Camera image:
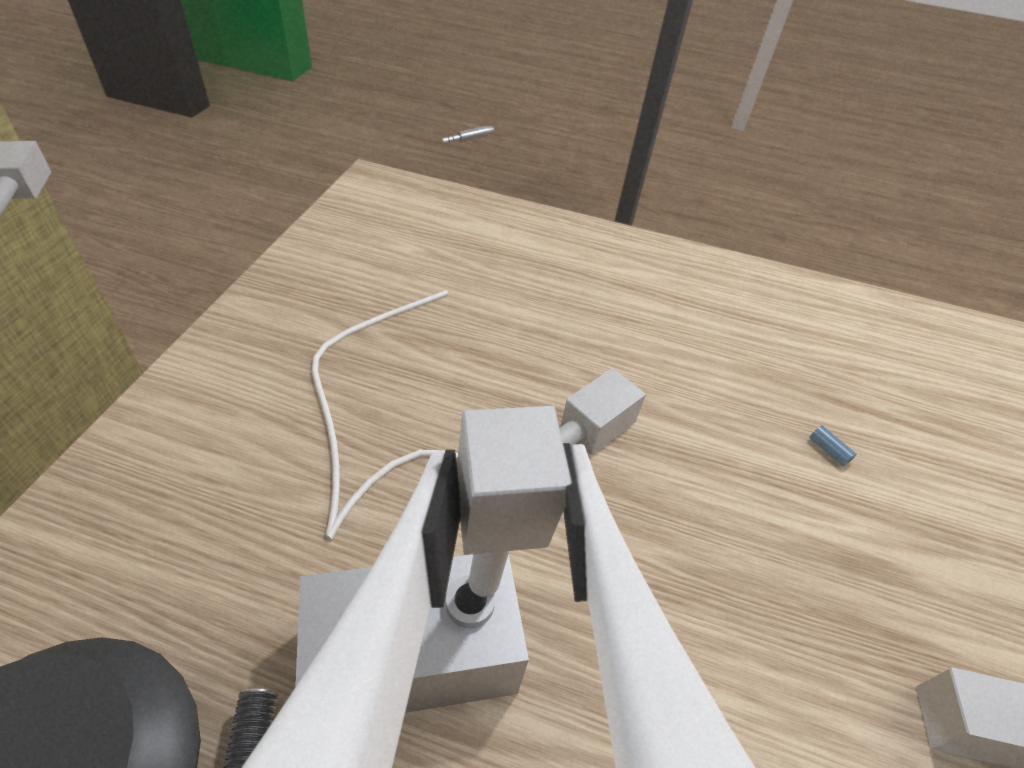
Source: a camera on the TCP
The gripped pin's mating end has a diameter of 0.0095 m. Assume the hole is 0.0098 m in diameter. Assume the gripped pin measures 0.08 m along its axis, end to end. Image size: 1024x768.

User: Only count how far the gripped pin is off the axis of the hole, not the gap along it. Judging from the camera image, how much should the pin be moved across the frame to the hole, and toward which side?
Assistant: 3.5 mm toward the left
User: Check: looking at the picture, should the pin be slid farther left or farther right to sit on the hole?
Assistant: Farther left
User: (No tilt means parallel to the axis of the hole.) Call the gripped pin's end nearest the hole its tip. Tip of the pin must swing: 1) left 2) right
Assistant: 2
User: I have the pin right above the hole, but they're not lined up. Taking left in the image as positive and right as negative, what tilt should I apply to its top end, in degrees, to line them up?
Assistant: 2°
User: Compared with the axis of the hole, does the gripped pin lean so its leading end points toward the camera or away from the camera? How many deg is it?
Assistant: Away, 4°
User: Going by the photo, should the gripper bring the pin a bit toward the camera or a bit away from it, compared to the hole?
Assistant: A bit toward the camera, 5.2 mm.
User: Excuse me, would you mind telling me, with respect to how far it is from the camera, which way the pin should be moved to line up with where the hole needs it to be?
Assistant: Nearer the camera
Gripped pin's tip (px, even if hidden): (483, 582)
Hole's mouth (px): (470, 598)
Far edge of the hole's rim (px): (472, 582)
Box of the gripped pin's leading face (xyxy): [472, 571, 495, 593]
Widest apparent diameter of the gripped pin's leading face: 23 px
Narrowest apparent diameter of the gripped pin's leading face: 22 px
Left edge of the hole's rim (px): (454, 596)
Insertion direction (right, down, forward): [-0.08, 0.66, 0.75]
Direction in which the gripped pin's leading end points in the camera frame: [-0.11, 0.60, 0.79]
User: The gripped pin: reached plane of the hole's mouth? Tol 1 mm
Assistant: Yes
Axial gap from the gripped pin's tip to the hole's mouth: 0.5 mm
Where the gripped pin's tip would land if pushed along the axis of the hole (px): (483, 583)
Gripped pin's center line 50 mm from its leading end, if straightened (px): (494, 496)
